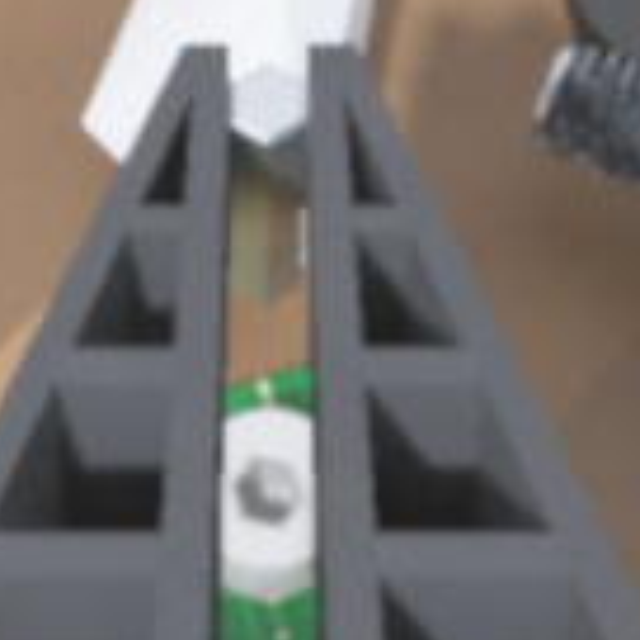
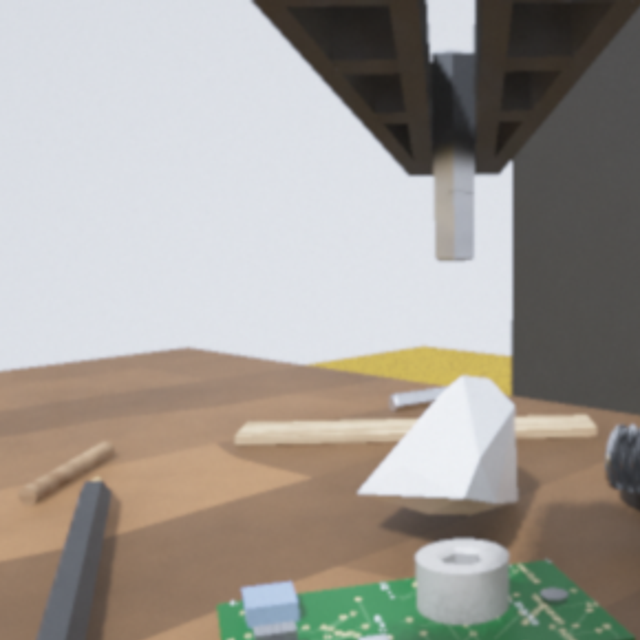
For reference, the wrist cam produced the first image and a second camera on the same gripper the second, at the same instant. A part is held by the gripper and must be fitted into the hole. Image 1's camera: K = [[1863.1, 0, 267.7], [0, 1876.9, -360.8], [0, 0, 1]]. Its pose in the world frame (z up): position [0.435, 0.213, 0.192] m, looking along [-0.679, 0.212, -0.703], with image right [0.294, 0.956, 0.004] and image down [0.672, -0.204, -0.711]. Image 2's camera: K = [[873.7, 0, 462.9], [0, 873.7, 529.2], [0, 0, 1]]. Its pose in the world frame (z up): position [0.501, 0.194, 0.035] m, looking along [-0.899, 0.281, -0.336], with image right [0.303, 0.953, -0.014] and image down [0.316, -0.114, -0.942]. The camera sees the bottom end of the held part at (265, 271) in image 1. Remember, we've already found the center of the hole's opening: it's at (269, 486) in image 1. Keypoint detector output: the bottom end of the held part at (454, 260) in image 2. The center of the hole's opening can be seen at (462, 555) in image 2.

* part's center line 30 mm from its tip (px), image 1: (269, 102)
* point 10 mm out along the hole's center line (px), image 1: (269, 450)
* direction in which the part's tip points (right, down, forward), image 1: [-0.01, 0.70, 0.72]
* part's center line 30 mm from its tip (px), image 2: (452, 55)
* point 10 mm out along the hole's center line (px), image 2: (461, 504)
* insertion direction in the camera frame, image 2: [0.01, 0.94, 0.34]
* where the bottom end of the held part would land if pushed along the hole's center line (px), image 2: (459, 557)
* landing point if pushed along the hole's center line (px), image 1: (264, 494)
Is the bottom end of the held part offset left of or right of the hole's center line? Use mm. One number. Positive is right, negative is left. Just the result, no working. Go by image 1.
-1
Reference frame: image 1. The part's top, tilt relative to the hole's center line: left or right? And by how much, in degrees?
0°
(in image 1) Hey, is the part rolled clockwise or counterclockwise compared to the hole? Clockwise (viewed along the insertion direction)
clockwise
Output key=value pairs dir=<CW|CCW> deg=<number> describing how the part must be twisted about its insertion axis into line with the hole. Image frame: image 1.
dir=CCW deg=17
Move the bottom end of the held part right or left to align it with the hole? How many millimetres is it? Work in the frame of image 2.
right, 1 mm
